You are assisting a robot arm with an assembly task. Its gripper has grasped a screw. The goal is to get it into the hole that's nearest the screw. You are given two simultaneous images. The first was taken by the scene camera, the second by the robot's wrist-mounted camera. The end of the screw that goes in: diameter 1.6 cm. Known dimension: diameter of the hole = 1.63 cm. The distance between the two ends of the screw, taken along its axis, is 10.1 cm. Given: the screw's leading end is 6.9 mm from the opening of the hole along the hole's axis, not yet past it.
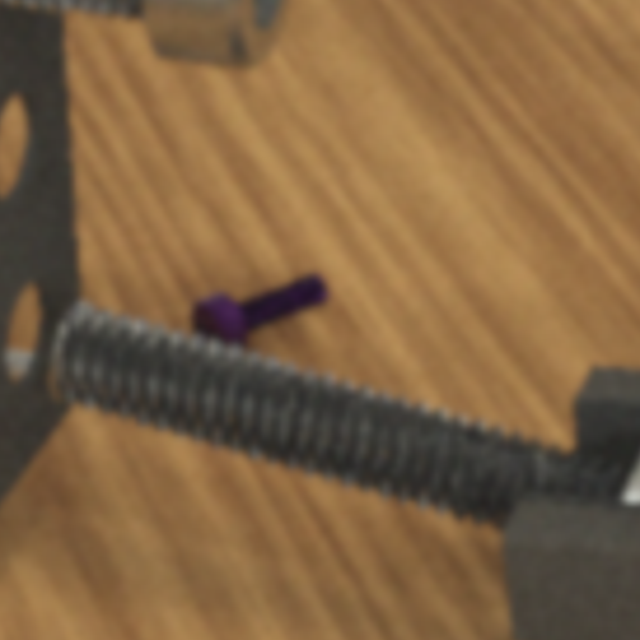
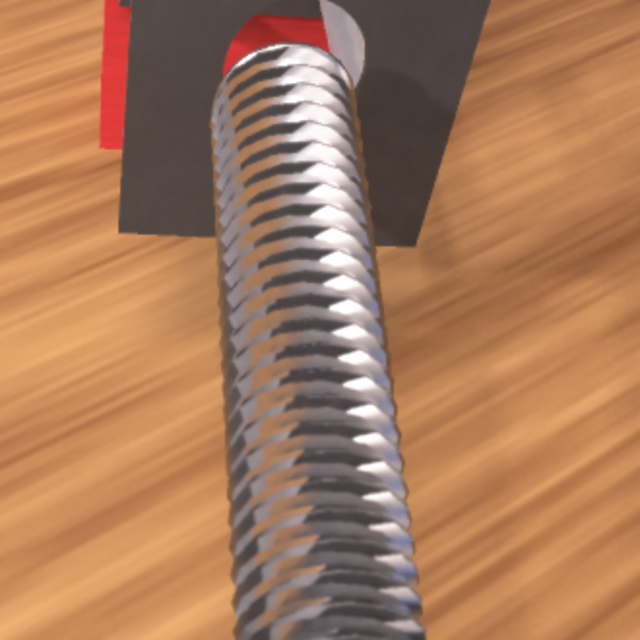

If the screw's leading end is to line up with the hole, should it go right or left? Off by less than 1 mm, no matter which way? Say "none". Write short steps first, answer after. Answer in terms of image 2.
Tip at [281, 104], hole at [294, 72]
Gap along the axis ≈ 6.9 mm
Pushed straight in, it lands at [276, 72]
Its miss has a component of 17.6 px left
Scale that way ≈ 9.05 px/mm
Offset = 17.6 / 9.05 = 1.9 mm
Answer: right
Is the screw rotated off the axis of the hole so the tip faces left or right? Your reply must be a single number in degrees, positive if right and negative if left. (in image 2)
2
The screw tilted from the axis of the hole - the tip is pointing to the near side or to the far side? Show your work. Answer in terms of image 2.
If it were straight, the screw would be seen about 29° from end-on
It's seen about 37° from end-on
Its rear end leans 37 - 29 = 8° to the far side, so its tip points to the near side
Answer: near side
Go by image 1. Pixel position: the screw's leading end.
[66, 349]
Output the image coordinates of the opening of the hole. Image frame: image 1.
[29, 334]
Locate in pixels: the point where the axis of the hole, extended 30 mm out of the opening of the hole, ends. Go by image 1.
[216, 367]
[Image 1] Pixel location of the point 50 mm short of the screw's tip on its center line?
[382, 444]
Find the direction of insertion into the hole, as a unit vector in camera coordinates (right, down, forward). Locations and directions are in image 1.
[-0.94, -0.17, 0.31]
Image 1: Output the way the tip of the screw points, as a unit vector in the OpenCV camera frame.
[-0.93, -0.28, 0.22]
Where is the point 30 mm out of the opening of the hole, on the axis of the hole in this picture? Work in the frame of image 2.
[321, 227]
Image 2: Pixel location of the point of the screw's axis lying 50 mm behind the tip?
[314, 470]
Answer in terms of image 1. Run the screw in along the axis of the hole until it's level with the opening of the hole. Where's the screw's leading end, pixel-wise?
[24, 342]
